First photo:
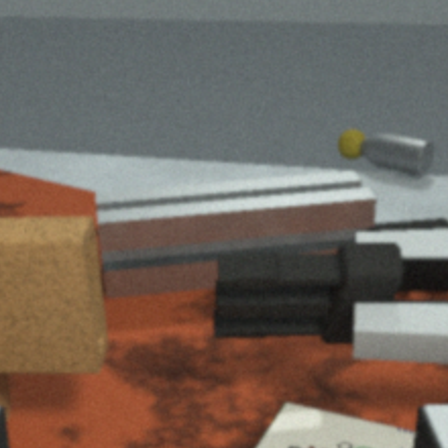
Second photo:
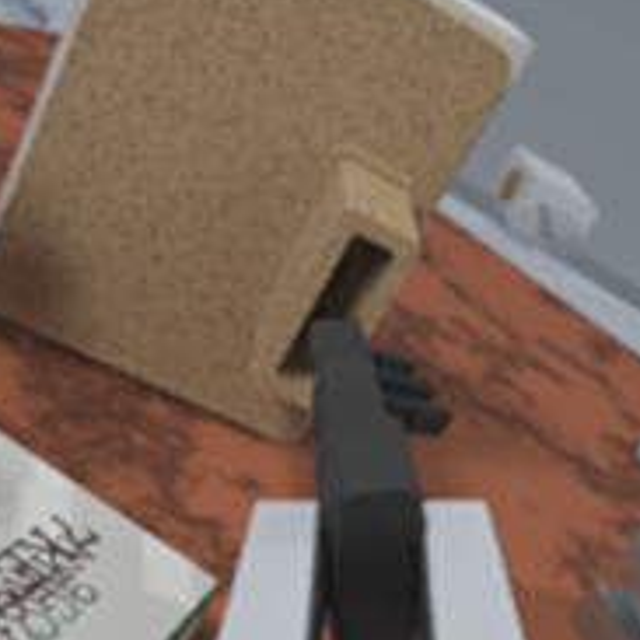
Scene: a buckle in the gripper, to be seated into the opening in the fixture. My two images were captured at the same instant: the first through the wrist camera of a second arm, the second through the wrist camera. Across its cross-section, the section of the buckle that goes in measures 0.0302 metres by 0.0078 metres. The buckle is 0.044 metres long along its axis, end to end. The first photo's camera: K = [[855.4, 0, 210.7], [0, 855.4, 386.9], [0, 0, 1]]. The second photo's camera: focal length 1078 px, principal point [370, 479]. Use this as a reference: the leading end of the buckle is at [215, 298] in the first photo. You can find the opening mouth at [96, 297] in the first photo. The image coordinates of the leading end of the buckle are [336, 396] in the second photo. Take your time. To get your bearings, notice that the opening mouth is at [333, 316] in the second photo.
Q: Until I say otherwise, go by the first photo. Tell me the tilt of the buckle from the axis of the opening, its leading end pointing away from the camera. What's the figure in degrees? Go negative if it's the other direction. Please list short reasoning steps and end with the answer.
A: If it were straight, the buckle would be seen about 86° from end-on
It's seen about 94° from end-on
Its back end leans 94 - 86 = 8° farther from the camera, so its leading end points closer to the camera
Final answer: -8
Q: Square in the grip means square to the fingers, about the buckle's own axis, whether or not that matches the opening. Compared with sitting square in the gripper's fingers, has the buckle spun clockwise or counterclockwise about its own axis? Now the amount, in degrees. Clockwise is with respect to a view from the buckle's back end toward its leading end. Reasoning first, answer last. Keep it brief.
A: Across its leading end, its midline runs from [215, 285] to [216, 311]
Square in the fingers, that would run from [215, 285] to [216, 311]
So it's rolled about 0°
Final answer: 0 degrees
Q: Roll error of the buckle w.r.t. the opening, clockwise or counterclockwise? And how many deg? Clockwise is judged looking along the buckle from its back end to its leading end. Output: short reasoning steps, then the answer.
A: Across its leading end, its midline runs from [215, 285] to [216, 311]
Matched to the opening, that would run from [214, 291] to [217, 305]
So it's rolled about 30° counterclockwise
Final answer: counterclockwise, 30 degrees
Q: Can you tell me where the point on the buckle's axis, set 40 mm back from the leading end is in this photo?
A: [372, 295]
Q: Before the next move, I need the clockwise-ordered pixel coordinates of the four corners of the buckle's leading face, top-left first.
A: [218, 253], [219, 280], [213, 338], [212, 313]
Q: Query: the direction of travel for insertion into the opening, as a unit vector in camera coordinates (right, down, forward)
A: [-1.00, -0.01, 0.08]
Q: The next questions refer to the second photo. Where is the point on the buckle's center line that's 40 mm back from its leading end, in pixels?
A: [372, 572]
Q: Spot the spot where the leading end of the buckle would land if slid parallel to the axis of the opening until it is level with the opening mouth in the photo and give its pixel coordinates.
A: [332, 318]
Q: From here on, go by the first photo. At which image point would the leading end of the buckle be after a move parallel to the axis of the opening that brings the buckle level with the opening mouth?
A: [96, 298]
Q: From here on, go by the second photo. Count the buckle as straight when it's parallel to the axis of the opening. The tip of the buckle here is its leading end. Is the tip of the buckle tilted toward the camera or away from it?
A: toward
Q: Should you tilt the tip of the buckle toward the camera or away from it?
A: away
